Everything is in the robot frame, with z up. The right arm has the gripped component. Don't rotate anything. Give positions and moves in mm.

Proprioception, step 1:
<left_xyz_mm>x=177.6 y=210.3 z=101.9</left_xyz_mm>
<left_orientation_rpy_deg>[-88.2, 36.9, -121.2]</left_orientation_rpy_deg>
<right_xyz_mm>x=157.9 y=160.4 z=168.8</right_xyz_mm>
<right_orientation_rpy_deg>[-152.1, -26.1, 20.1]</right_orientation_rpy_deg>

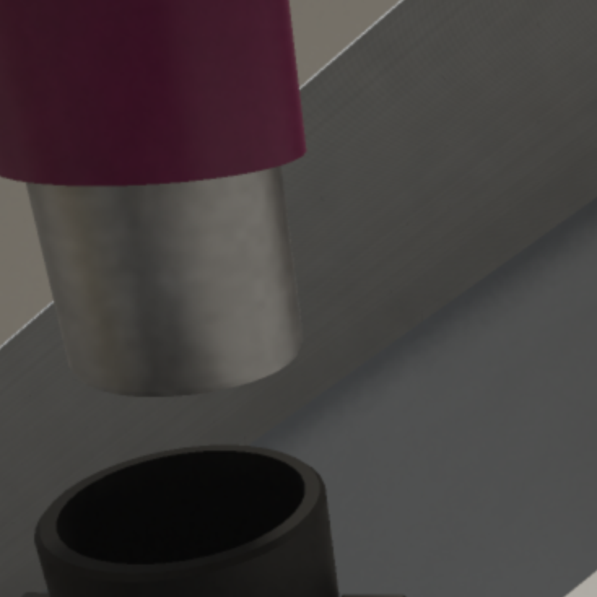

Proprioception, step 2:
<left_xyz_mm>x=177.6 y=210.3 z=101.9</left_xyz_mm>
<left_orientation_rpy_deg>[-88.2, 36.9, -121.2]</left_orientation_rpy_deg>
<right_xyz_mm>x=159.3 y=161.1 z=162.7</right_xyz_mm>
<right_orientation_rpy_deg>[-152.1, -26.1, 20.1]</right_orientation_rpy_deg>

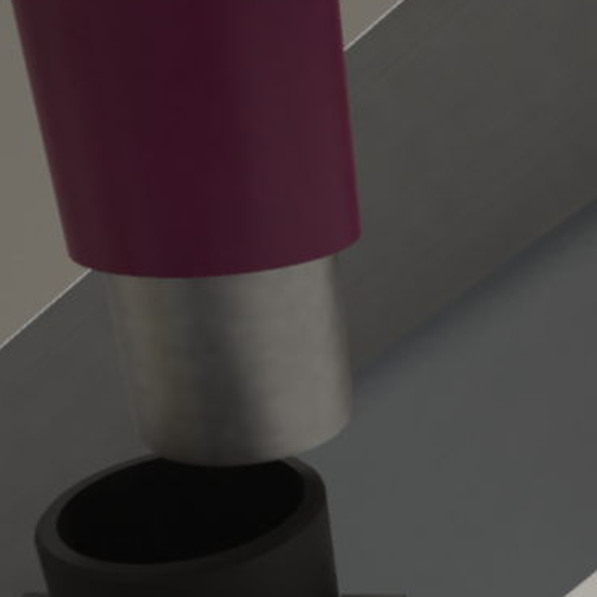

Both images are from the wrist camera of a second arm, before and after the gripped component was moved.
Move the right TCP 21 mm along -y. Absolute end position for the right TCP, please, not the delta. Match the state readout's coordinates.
x=159.3 y=140.1 z=162.7
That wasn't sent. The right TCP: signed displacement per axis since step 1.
x=1.4 y=0.7 z=-6.1
